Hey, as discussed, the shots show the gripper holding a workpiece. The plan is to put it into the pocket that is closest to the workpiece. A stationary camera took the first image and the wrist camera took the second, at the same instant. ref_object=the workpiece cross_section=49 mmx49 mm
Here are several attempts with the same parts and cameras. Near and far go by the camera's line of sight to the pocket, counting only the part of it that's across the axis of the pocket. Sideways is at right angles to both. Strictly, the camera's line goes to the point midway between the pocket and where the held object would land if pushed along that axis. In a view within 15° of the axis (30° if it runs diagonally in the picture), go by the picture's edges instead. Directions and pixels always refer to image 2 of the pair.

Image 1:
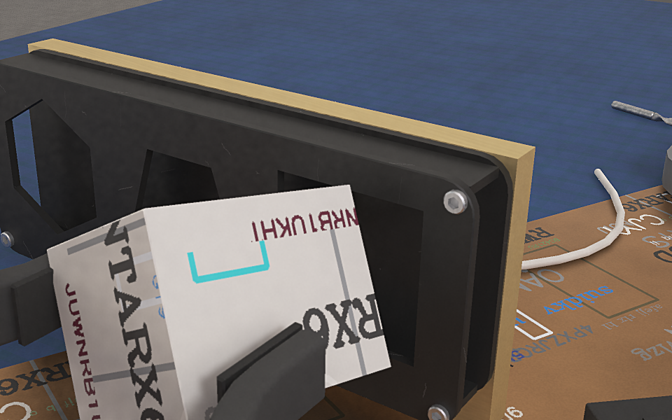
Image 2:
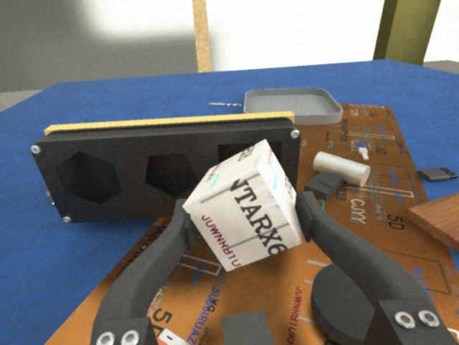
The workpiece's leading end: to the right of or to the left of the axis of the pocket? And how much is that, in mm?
Right, 0.3 mm
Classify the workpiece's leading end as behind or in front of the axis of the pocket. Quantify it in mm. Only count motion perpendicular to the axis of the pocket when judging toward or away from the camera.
In front, 0.5 mm
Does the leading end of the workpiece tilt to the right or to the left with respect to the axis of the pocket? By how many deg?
Right, 10°
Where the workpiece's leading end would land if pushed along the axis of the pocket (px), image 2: [250, 170]
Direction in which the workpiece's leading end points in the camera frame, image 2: [0.18, -0.34, 0.92]

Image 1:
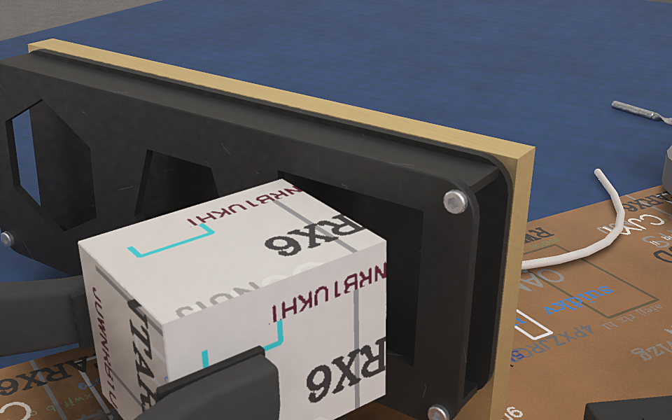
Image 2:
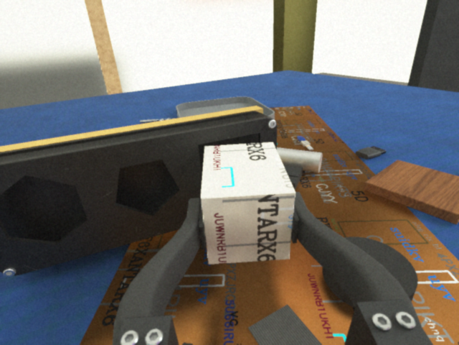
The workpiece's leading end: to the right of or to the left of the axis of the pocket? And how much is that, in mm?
Right, 1.6 mm
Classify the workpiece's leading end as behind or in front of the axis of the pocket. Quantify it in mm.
Behind, 1.8 mm
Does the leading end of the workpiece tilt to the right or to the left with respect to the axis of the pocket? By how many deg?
Right, 18°
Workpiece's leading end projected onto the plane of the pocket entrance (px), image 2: [234, 168]
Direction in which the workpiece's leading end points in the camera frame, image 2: [-0.04, -0.50, 0.87]

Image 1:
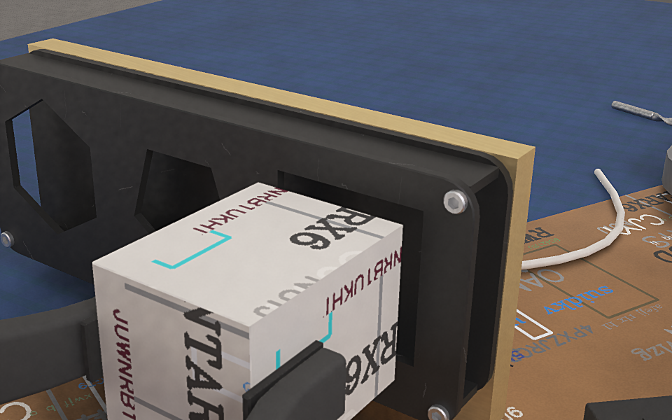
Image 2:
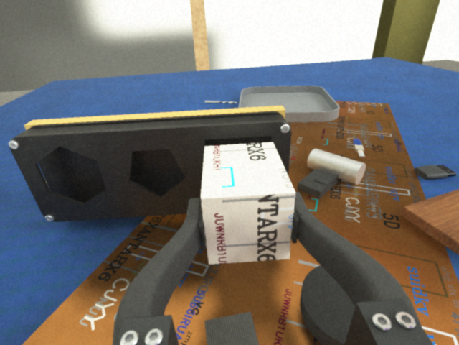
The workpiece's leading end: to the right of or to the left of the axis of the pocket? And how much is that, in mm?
0.0 mm
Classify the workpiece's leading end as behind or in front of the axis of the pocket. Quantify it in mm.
0.0 mm
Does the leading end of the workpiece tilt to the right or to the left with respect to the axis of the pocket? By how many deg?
0°
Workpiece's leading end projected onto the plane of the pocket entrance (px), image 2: [238, 167]
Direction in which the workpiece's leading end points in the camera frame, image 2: [-0.04, -0.50, 0.87]

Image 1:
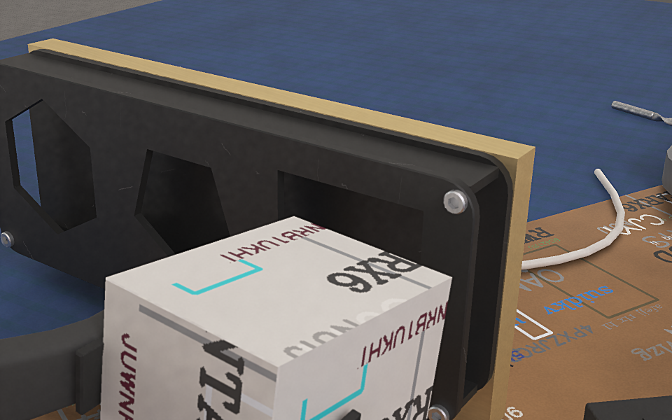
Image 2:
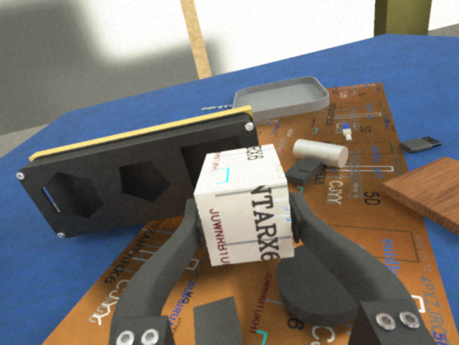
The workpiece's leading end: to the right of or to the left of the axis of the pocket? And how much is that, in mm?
Right, 22.6 mm
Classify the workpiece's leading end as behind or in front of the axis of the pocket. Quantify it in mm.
In front, 3.3 mm
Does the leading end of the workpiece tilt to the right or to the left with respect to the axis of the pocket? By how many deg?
Right, 4°
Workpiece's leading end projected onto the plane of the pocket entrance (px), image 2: [241, 162]
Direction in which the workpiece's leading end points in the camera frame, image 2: [0.04, -0.39, 0.92]

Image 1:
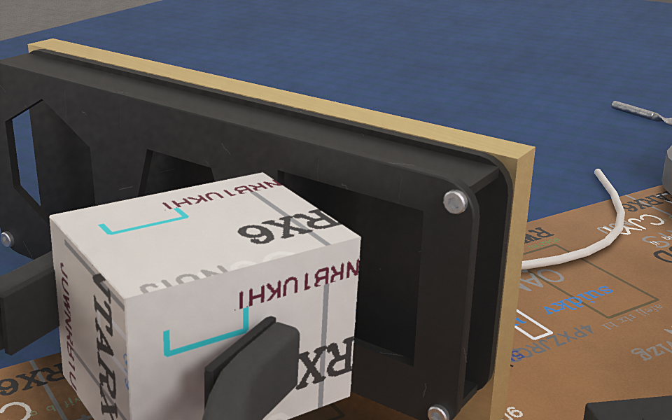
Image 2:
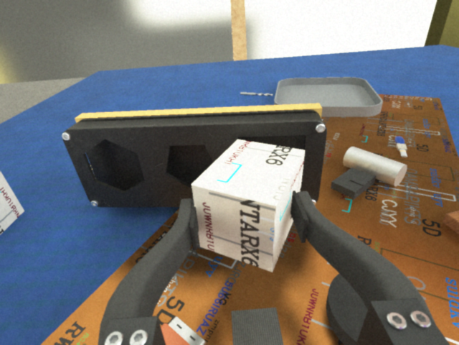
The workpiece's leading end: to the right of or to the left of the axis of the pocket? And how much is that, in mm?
Left, 2.6 mm
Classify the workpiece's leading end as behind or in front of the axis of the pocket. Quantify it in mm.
In front, 1.8 mm
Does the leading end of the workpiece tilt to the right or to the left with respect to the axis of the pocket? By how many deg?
Right, 21°
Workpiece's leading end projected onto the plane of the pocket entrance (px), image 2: [267, 163]
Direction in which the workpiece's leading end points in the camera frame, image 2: [0.43, -0.48, 0.76]
